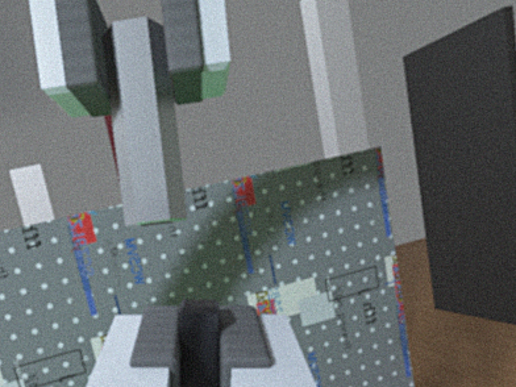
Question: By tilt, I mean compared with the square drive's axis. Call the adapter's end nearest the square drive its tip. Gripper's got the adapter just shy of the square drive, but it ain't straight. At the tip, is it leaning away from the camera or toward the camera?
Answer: Toward

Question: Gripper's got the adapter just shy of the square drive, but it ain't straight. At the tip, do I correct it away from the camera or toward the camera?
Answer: Away

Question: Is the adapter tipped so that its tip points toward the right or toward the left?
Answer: Its tip points toward the right.

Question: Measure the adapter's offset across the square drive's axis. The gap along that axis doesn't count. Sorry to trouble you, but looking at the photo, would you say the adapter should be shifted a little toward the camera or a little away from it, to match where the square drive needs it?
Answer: toward

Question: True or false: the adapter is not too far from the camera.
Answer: False

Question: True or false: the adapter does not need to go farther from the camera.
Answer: True

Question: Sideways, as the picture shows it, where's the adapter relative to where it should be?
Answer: Too far left
